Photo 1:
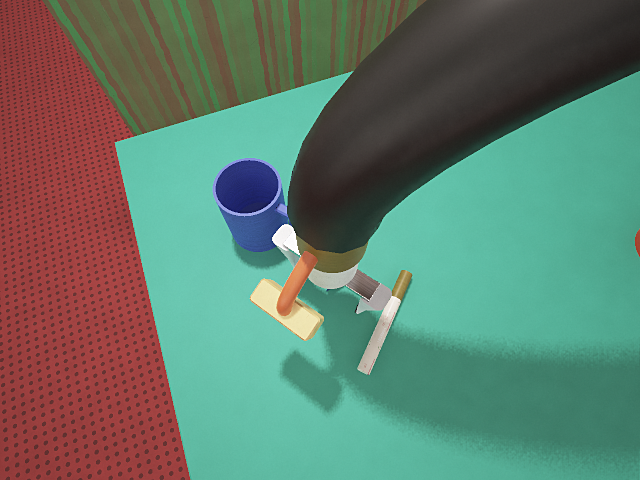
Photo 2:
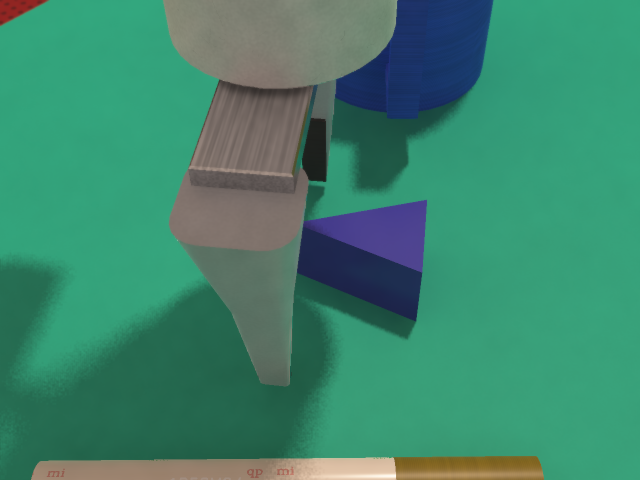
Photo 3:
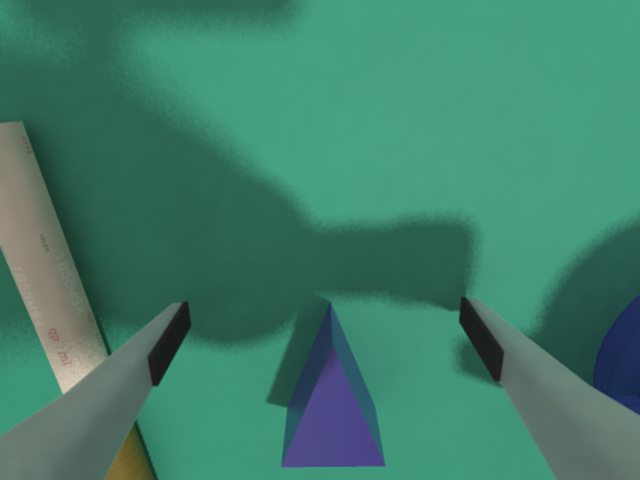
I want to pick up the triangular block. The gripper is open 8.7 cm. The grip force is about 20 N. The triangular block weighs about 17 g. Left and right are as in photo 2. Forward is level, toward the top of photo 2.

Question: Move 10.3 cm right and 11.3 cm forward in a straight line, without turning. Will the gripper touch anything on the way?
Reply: Yes
